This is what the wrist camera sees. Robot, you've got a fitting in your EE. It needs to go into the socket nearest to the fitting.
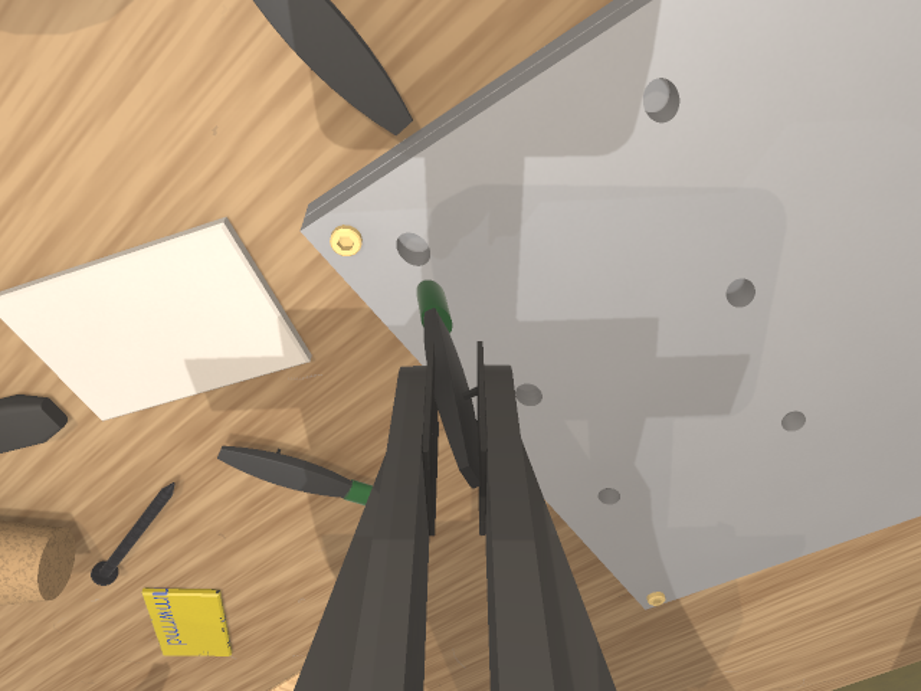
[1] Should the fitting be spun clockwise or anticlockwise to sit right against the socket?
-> anticlockwise
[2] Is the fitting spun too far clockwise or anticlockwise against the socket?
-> clockwise
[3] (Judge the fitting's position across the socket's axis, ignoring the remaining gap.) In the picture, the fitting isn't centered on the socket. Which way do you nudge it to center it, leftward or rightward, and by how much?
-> Leftward, 2.8 mm
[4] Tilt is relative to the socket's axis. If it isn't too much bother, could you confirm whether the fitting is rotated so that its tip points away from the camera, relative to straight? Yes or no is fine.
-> Yes
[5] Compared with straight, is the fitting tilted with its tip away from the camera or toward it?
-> It's tilted with its tip away from the camera.
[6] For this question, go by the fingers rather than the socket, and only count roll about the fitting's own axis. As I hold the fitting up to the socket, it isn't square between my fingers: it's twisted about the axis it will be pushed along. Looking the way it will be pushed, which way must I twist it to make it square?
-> Clockwise
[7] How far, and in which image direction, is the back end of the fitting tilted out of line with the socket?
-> 5° to the right
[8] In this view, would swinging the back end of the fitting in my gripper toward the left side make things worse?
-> No
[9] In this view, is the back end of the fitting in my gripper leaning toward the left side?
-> No
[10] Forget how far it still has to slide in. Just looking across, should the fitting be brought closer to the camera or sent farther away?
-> closer
